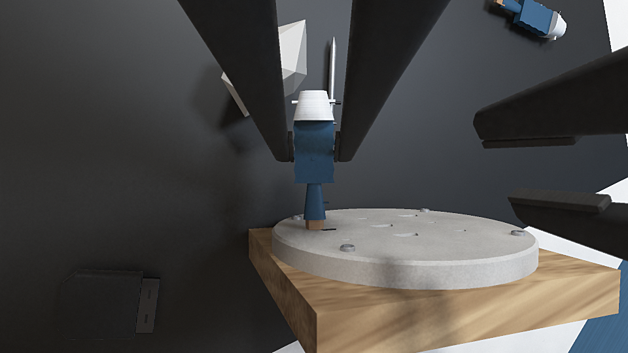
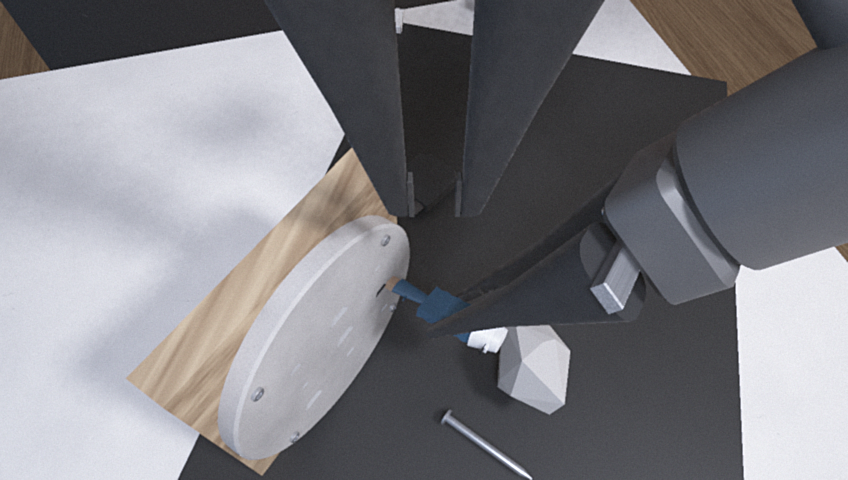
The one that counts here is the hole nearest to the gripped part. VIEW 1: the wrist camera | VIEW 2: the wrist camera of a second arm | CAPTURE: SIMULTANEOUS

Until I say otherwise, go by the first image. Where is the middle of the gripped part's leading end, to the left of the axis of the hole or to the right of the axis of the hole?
Left
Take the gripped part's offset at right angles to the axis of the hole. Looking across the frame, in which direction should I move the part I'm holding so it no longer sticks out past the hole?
To the right.
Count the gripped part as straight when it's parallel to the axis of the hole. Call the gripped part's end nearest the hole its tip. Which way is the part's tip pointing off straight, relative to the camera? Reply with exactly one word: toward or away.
away
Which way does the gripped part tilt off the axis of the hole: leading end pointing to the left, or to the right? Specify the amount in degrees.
Right, 1°
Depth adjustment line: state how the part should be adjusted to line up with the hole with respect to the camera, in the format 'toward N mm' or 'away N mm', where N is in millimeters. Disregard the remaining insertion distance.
away 1.7 mm
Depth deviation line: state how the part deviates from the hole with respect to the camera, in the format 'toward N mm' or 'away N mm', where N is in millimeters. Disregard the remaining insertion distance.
toward 1.7 mm
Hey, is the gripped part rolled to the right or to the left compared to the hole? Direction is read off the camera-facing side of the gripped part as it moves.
Left
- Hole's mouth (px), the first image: (328, 229)
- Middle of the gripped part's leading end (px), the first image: (314, 229)
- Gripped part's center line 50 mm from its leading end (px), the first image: (313, 127)
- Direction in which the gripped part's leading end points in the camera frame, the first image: [0.01, 0.99, 0.11]
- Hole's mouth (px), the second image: (380, 289)
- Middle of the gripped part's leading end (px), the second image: (389, 280)
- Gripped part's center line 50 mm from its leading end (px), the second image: (471, 325)
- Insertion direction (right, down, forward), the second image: [-0.84, -0.46, 0.28]
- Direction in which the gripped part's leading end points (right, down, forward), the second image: [-0.85, -0.42, 0.30]
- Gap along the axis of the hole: 0.6 mm
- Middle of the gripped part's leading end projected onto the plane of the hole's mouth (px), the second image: (388, 280)
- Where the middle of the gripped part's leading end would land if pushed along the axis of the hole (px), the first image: (314, 230)
